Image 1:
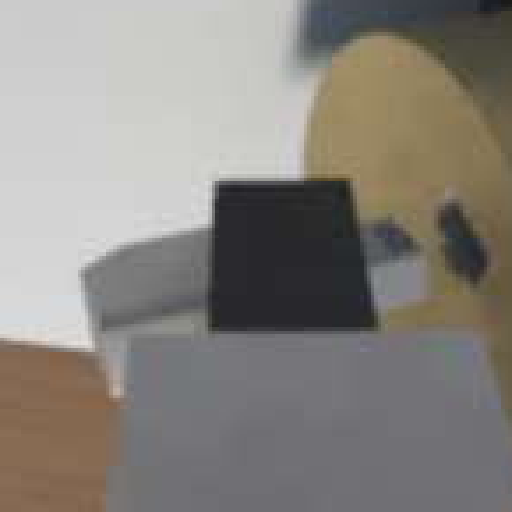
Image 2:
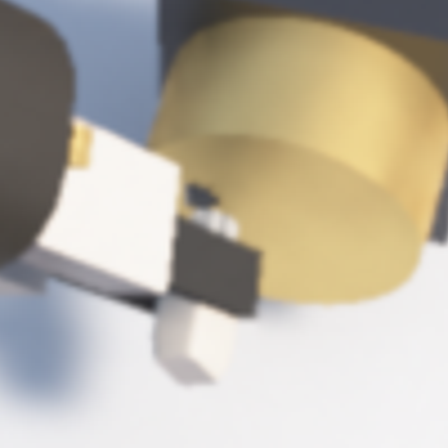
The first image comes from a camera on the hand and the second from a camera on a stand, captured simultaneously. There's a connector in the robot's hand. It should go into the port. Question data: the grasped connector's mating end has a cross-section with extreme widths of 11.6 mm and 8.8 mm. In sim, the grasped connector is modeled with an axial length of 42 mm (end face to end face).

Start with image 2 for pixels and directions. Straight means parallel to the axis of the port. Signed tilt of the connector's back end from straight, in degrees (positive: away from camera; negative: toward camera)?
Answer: +1.9°

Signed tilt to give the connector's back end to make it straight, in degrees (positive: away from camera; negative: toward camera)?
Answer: -1.9°

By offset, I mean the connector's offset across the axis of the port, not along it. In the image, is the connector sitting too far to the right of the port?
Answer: Yes

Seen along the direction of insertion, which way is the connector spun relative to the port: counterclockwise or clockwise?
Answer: It's spun counterclockwise.

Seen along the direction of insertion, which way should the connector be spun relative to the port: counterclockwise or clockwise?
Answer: It should be spun clockwise.

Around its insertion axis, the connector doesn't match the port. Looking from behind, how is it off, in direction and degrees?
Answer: Counter-clockwise by 27.7°

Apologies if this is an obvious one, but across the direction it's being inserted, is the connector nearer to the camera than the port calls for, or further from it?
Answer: further

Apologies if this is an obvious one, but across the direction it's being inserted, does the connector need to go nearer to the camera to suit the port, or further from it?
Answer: nearer

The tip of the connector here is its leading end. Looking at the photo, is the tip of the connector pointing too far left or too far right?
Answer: It's pointing too far left.

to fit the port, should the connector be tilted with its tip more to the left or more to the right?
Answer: right
